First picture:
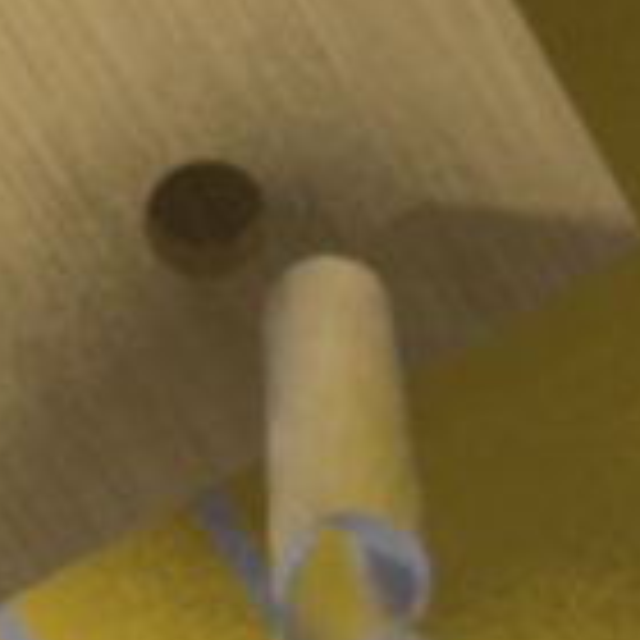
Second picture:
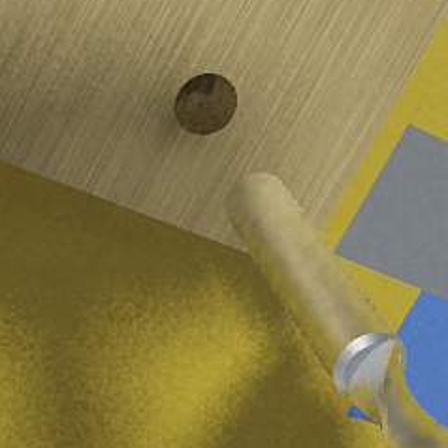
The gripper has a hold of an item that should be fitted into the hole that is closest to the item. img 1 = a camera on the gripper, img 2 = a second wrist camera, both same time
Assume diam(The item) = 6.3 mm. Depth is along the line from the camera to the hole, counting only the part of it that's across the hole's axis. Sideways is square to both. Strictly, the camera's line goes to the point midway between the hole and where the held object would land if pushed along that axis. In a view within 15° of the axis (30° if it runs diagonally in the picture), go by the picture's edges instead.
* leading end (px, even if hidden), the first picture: (326, 312)
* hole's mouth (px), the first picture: (206, 220)
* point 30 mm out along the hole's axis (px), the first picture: (220, 409)
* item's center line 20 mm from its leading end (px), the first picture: (341, 478)
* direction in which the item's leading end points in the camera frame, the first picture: [-0.03, -0.37, 0.93]
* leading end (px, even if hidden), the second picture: (254, 199)
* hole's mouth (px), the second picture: (206, 104)
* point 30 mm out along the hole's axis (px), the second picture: (329, 238)
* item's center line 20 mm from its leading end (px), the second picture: (325, 302)
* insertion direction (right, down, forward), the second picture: [-0.46, -0.46, 0.76]
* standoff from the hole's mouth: 10.3 mm
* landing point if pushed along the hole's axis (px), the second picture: (217, 157)
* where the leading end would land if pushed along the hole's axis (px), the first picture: (315, 254)

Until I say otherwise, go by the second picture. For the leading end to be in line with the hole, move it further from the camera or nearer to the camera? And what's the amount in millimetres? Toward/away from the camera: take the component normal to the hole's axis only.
5.3 mm nearer

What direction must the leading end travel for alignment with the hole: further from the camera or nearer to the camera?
nearer

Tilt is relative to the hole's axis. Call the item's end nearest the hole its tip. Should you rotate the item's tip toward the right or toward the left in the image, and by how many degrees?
Toward the left, 3°

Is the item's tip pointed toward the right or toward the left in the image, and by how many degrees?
Toward the right, 3°

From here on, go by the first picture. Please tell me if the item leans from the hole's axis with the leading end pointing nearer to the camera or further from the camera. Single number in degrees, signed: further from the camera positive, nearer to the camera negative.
-3

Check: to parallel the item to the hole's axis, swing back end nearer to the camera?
yes
